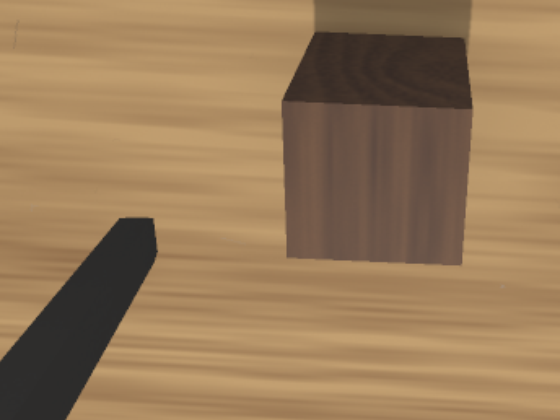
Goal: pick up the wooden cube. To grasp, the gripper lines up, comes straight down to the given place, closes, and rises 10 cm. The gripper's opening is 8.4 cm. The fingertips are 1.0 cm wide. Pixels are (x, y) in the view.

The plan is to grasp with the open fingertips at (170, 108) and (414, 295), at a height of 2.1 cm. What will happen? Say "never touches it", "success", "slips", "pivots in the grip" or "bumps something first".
slips
